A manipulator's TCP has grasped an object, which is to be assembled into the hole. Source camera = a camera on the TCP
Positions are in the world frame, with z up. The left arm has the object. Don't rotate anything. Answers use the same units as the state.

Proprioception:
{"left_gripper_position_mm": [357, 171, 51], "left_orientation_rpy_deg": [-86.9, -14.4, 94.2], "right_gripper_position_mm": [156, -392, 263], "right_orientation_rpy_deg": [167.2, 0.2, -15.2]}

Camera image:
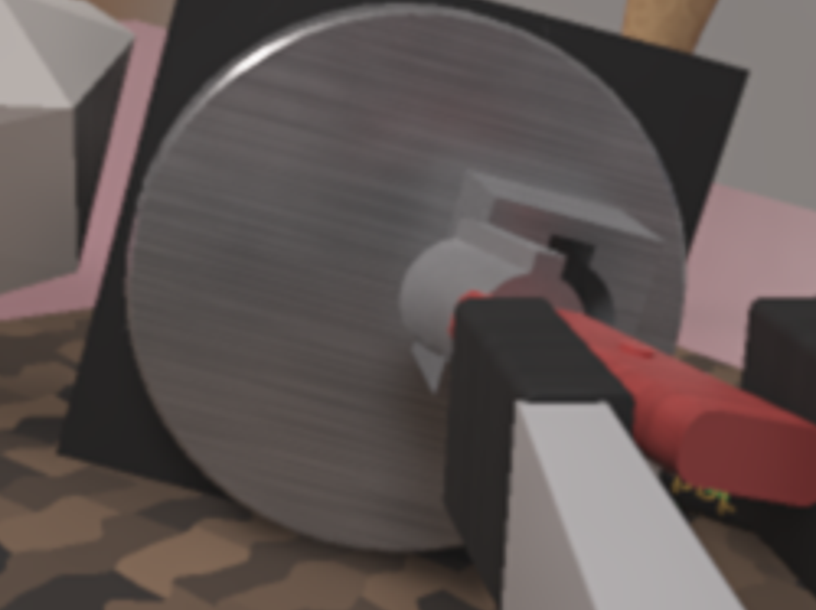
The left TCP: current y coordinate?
171
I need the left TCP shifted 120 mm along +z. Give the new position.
[357, 171, 171]
